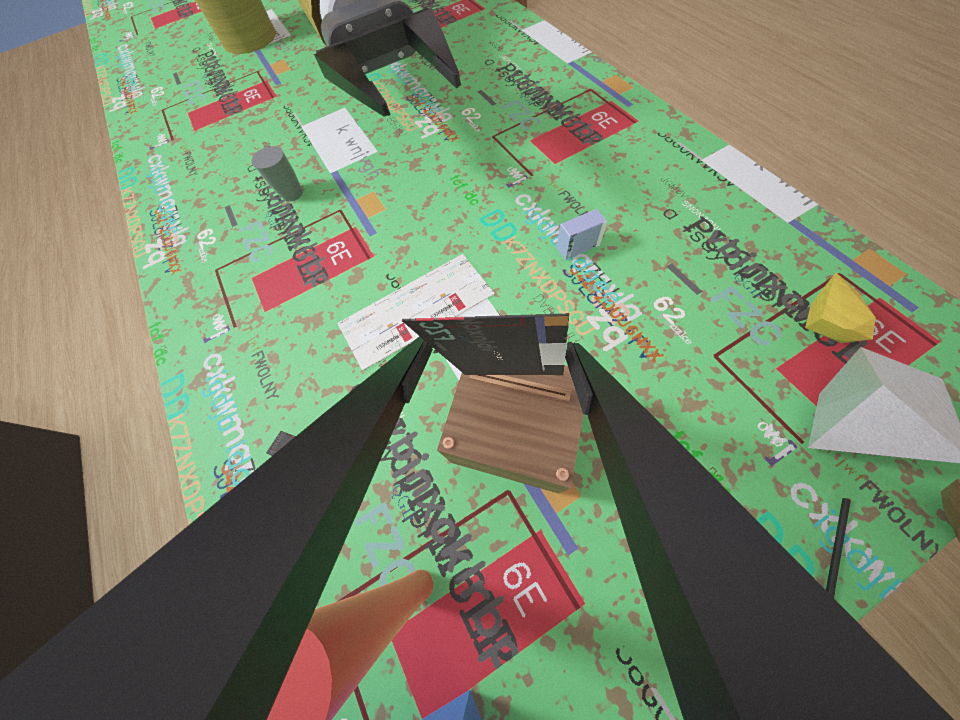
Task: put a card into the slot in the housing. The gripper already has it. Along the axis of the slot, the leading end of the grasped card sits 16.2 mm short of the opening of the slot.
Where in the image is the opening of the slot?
(519, 384)
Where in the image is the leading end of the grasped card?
(512, 374)
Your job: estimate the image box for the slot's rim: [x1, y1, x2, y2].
[476, 373, 564, 395]
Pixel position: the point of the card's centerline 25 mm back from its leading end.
(506, 363)
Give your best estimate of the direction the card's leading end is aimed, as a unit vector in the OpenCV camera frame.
[0.20, 0.25, 0.95]
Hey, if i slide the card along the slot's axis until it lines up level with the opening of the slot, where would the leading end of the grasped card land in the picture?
(512, 384)
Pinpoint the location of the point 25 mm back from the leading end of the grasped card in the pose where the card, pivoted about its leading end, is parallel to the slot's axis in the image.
(512, 355)
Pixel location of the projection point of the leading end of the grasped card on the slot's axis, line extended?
(519, 374)
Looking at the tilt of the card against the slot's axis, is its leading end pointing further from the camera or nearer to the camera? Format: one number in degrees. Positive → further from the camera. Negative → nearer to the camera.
9
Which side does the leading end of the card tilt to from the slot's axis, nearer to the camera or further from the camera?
further
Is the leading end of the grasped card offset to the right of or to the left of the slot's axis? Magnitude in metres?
0.0039 m left
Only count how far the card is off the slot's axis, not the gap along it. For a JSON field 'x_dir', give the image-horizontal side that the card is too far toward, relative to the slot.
left
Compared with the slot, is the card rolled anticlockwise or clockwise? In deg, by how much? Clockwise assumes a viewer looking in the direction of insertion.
12° anticlockwise
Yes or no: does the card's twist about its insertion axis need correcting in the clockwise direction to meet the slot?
Yes
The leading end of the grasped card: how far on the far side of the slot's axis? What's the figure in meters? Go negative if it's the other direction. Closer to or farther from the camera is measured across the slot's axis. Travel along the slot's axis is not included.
-0.0003
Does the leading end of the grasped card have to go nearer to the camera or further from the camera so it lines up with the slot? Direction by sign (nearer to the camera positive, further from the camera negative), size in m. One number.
-0.0003
